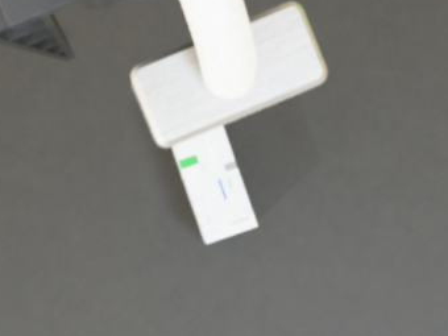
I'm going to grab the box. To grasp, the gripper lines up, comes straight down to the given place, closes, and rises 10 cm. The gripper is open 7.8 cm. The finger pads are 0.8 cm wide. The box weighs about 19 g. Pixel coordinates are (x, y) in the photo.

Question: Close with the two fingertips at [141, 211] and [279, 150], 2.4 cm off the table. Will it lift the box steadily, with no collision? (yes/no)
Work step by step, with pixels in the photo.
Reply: Way in: clear.
The fingers overlap it by 2.1 cm from their tips.
Width at the pads: 2.6 cm
Once gripped, the pads press on it about 5° from head-on.
Weight: about 19 g
Center of mass: [210, 177], 0.2 cm horizontally from the middle of where it's gripped
The pads can hold that.
Answer: yes
